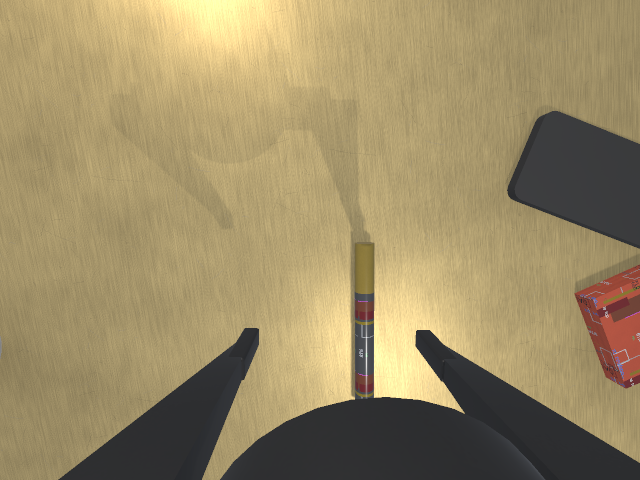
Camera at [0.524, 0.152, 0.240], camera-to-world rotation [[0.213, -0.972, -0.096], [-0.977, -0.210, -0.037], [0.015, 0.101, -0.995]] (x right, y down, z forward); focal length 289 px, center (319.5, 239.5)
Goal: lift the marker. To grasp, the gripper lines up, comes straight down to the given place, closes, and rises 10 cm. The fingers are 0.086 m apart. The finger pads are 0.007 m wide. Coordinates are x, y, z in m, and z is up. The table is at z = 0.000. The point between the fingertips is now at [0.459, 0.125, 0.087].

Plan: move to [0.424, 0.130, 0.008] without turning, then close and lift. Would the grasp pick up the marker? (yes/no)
no

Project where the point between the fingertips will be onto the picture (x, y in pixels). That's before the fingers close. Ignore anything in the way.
[315, 334]

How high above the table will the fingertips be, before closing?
0.008 m
